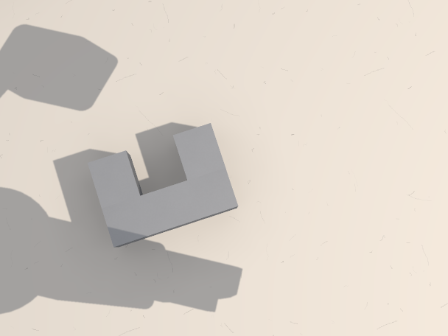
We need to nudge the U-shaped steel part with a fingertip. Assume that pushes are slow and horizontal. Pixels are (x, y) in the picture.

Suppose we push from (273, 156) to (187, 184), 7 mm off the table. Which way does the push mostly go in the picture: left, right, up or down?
left

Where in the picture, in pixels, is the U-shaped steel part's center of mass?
(165, 190)

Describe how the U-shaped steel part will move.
It slides along with almost no turn.
